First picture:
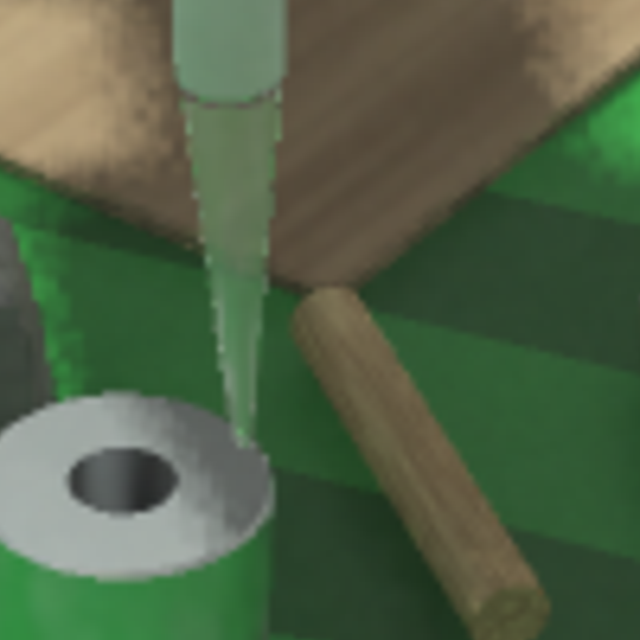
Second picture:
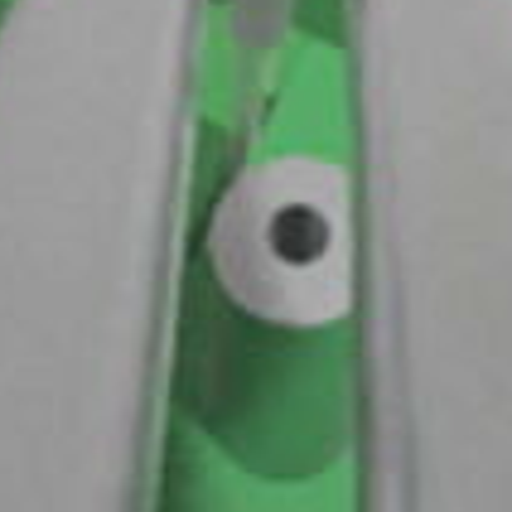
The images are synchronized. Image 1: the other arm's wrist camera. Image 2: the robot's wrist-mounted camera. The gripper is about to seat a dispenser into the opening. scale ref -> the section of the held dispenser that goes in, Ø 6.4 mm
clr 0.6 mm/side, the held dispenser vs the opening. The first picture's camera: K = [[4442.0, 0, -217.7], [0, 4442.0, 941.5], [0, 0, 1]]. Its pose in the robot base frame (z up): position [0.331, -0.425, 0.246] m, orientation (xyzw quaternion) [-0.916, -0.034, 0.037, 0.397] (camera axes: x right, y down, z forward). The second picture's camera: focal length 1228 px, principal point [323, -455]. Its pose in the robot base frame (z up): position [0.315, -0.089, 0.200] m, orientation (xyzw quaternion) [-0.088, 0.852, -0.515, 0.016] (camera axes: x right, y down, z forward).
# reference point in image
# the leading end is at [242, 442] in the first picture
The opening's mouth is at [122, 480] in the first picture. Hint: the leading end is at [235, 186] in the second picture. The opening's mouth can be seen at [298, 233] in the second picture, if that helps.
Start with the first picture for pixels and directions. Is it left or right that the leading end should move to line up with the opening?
left
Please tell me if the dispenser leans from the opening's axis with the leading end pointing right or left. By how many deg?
right, 3 degrees
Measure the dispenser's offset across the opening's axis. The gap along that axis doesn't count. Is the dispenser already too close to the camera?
Yes
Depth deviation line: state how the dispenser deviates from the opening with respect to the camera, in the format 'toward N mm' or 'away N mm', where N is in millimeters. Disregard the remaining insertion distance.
toward 1 mm
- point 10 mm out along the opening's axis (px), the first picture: [124, 361]
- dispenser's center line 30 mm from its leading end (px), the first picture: [230, 57]
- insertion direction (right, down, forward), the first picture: [0.04, 0.73, 0.68]
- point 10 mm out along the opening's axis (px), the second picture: [302, 180]
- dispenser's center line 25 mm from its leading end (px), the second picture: [254, 46]
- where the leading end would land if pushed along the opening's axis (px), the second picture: [234, 210]
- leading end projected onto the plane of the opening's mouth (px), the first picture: [240, 494]
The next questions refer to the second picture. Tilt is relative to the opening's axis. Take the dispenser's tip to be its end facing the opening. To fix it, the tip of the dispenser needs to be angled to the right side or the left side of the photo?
It needs to be angled to the right side.
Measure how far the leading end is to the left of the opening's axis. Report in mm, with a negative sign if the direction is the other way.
8
